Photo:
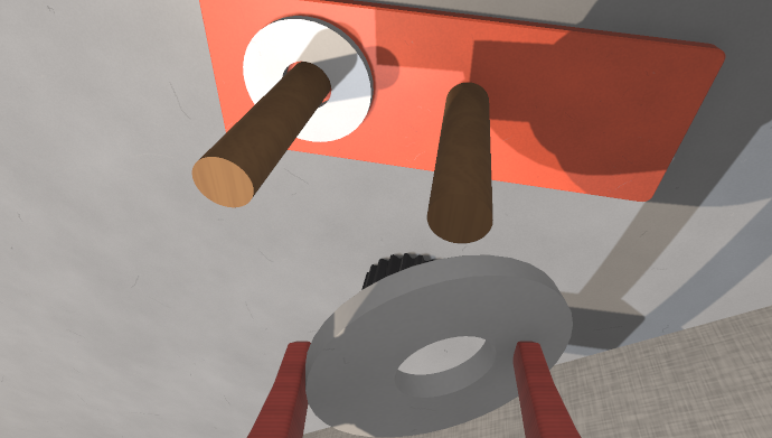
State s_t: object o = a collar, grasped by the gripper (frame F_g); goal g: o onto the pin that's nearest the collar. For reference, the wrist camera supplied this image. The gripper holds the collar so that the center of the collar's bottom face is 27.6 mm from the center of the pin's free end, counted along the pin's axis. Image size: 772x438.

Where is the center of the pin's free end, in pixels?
(459, 219)
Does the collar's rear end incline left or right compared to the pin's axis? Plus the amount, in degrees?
right, 21°
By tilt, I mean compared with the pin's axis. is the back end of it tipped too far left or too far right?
right
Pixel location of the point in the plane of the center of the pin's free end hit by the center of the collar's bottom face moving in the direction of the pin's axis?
(449, 232)
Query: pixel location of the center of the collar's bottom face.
(439, 345)
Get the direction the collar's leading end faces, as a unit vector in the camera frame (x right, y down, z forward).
[-0.22, -0.55, 0.80]
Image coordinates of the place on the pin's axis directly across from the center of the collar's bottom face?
(452, 332)
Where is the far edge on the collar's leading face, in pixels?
(435, 408)
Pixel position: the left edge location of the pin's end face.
(426, 216)
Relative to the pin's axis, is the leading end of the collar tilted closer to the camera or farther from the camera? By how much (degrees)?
closer, 1°
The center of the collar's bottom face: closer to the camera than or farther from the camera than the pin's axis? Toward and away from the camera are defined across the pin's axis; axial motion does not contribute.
farther
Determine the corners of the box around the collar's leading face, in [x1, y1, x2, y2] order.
[305, 254, 560, 414]
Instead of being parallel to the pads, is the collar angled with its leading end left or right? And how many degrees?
left, 13°
